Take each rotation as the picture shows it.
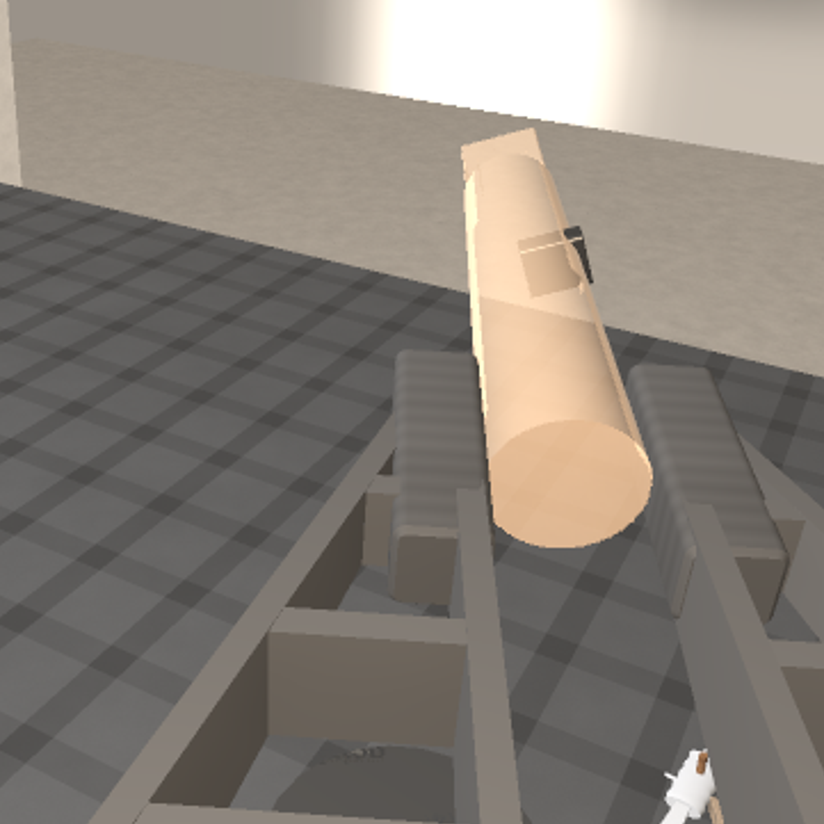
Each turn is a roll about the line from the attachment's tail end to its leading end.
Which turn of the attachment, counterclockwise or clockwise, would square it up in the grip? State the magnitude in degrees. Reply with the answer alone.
clockwise, 19°
